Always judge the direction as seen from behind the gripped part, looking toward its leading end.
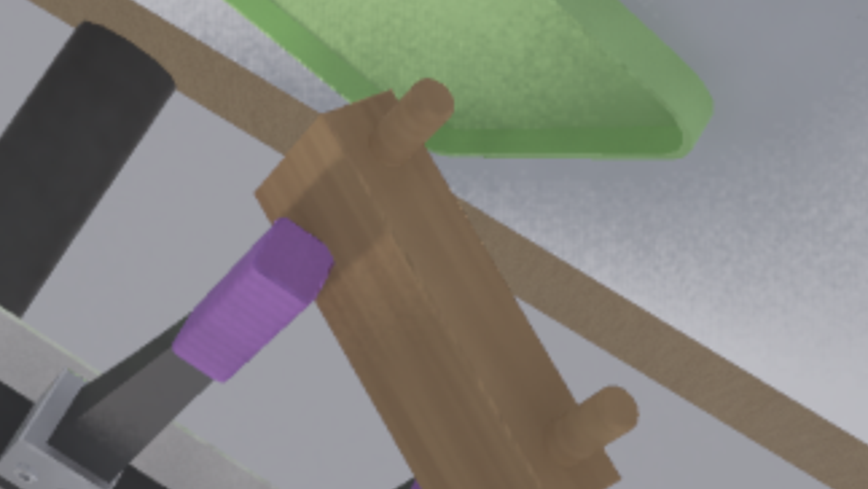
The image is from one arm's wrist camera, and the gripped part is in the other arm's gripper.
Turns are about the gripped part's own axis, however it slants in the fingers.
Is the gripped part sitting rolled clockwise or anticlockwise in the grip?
Anticlockwise
